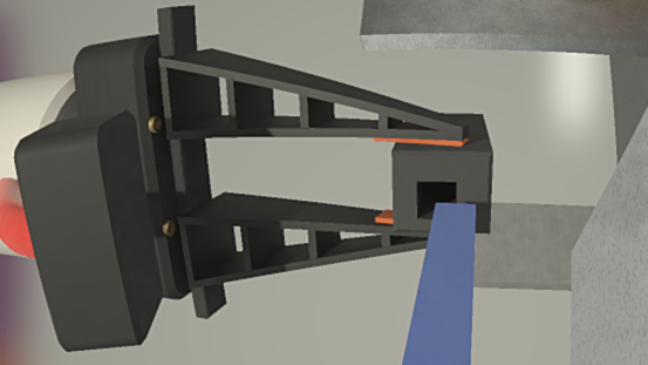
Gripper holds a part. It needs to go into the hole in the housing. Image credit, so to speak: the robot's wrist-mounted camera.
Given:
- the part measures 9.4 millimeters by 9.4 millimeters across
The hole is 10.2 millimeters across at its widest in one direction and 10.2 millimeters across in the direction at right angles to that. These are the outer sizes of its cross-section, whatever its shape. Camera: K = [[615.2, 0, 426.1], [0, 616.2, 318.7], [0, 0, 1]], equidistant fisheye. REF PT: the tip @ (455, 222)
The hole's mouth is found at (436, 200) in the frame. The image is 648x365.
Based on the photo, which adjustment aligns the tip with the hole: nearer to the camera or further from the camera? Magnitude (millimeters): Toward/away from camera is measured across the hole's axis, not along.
Nearer, 1 mm
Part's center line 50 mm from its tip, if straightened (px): (455, 323)
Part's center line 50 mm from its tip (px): (443, 328)
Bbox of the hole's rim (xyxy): [416, 181, 457, 219]
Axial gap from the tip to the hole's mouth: 12 mm
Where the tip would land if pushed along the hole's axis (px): (455, 206)
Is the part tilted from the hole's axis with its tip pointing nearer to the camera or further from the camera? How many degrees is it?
Nearer, 1 degree
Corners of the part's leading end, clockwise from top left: (435, 202), (475, 204), (474, 241), (435, 239)
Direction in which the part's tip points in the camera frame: [0.08, -0.49, 0.87]
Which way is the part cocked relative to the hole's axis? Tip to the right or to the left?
Right
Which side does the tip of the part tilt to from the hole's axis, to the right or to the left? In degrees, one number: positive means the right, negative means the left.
2
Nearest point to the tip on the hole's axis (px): (435, 215)
